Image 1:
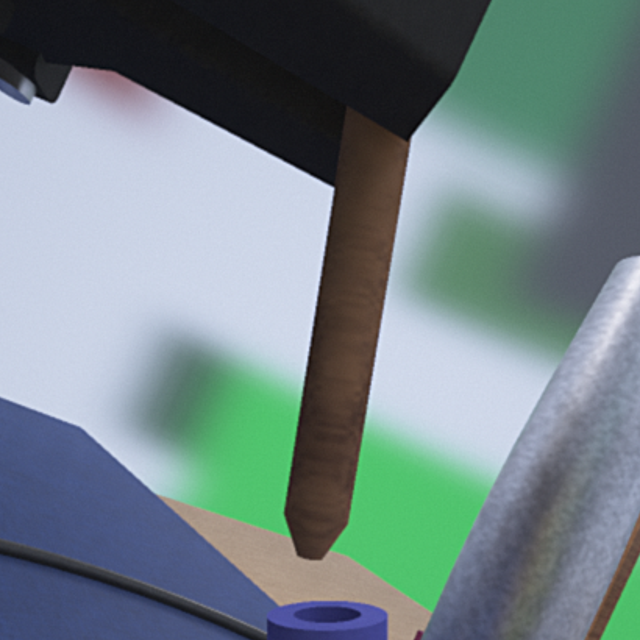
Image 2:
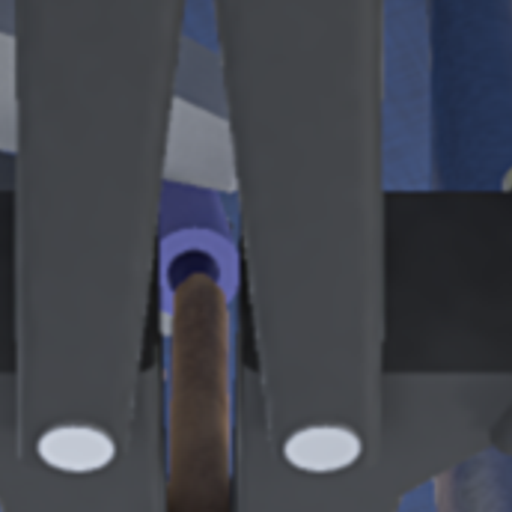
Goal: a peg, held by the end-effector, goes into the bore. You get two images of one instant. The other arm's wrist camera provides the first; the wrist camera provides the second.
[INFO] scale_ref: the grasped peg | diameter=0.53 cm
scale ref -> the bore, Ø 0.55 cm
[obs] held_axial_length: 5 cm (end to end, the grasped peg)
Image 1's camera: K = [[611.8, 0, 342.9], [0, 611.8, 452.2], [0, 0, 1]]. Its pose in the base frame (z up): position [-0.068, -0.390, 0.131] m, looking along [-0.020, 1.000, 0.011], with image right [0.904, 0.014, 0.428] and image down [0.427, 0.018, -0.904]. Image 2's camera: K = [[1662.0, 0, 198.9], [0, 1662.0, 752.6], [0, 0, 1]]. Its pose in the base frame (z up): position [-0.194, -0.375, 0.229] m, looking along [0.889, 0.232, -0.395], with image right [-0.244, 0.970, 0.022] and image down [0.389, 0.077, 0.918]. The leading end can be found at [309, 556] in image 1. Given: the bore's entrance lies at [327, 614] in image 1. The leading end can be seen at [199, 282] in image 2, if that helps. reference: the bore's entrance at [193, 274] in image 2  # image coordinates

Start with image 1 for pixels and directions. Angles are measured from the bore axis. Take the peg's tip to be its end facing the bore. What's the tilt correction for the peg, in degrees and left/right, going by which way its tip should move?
9° right
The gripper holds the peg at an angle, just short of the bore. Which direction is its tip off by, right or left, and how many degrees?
Left, 9 degrees
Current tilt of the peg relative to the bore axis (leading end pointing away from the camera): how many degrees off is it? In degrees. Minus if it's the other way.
6
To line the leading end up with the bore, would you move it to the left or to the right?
right
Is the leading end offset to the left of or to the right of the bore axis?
left
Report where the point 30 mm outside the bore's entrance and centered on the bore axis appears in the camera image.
[327, 243]
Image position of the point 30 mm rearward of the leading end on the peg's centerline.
[370, 175]
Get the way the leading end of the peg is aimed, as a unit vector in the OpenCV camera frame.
[-0.16, 0.98, 0.08]
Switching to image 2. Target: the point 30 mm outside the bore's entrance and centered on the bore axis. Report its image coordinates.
[235, 431]
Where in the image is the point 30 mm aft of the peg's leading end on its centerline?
[199, 486]
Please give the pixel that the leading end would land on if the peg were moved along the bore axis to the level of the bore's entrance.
[193, 261]
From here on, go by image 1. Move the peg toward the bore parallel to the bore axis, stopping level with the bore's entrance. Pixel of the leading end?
[309, 614]
